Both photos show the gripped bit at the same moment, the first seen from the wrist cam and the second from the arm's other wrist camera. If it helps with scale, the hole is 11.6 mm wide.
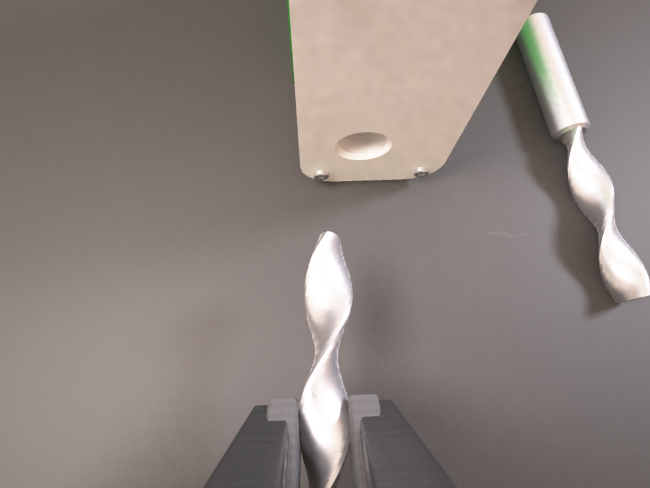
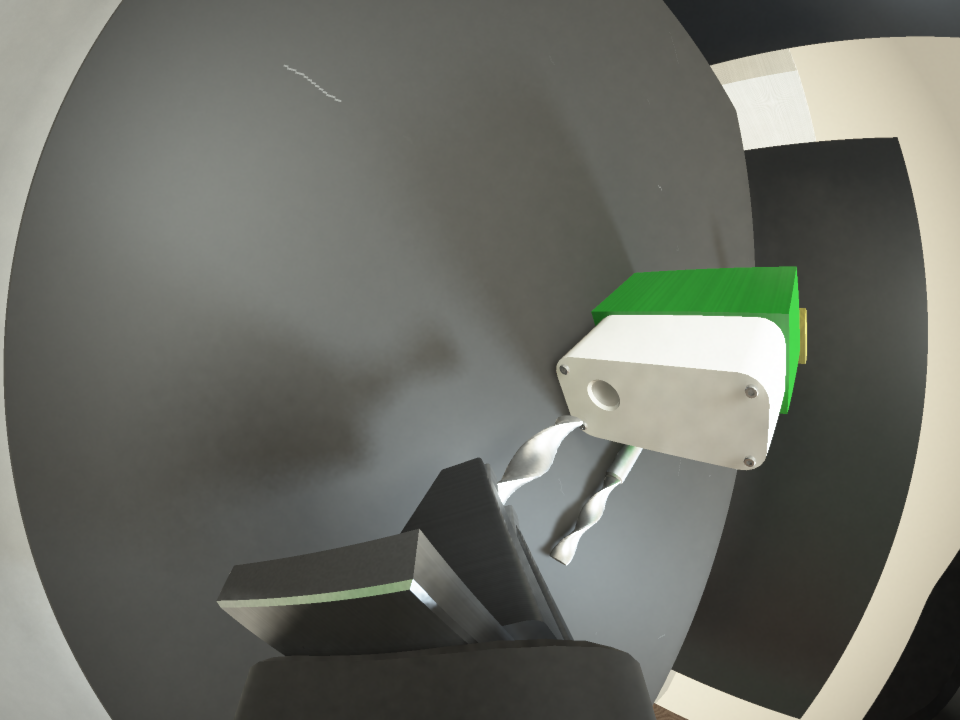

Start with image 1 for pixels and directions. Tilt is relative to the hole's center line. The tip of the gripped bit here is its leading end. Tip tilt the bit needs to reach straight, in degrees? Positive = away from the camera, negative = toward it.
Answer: -5°

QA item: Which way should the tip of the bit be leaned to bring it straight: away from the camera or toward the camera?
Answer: The tip should be leaned 5° toward the camera.

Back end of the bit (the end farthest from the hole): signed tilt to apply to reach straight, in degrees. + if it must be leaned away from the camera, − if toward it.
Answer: 5°

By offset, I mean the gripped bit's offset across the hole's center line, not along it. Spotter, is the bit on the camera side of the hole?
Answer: Yes

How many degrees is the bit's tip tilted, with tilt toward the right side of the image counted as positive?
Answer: 4°

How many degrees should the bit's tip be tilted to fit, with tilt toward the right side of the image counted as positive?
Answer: -4°

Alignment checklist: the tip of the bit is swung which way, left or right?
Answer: right

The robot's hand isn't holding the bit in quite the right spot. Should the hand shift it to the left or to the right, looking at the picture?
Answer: It should shift it to the right.
